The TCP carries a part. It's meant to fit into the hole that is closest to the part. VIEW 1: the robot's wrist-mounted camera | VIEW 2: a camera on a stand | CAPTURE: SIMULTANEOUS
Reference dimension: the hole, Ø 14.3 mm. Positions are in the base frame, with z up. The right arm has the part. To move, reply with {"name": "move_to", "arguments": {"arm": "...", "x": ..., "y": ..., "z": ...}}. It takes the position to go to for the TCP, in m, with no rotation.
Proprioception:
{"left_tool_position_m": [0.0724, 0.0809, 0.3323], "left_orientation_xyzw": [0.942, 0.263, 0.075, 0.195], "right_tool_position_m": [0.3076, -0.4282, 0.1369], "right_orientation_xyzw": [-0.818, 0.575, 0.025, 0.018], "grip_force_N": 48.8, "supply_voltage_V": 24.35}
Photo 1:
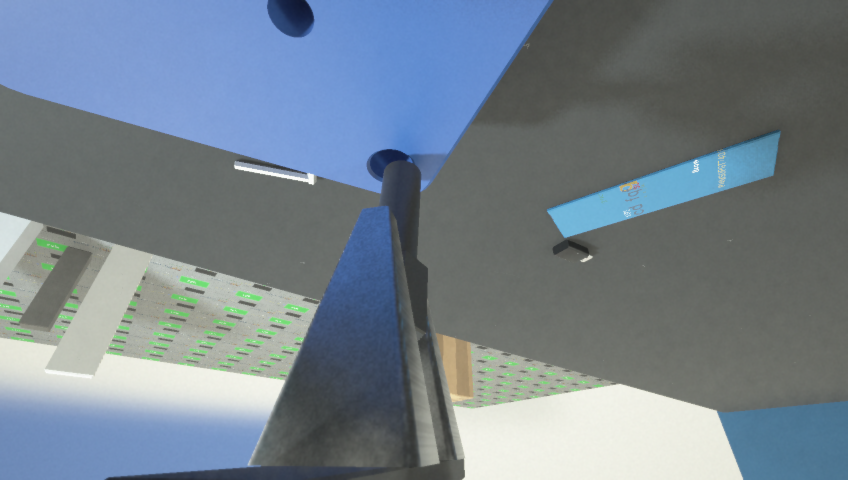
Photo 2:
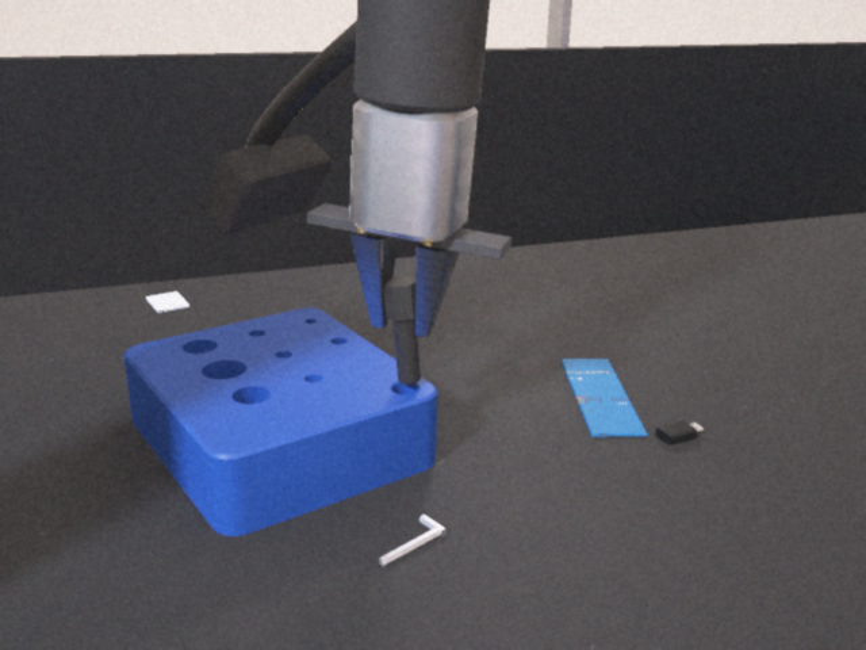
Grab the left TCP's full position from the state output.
[0.0724, 0.0809, 0.3323]
